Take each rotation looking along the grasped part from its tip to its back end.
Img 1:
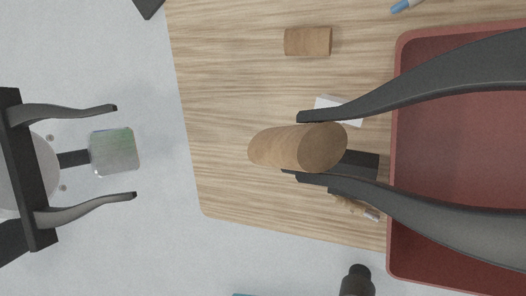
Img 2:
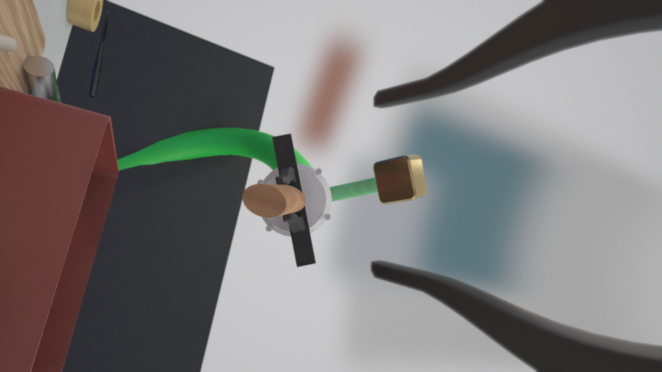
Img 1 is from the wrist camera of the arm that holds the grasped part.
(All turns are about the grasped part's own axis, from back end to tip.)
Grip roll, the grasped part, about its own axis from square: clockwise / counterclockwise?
clockwise

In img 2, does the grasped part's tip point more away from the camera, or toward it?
toward
